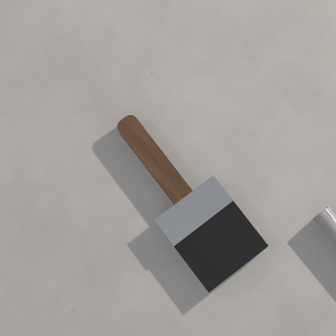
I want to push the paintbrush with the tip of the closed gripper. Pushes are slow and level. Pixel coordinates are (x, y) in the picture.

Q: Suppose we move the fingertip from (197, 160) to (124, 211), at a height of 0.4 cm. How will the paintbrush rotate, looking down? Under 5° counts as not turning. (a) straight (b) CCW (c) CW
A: b
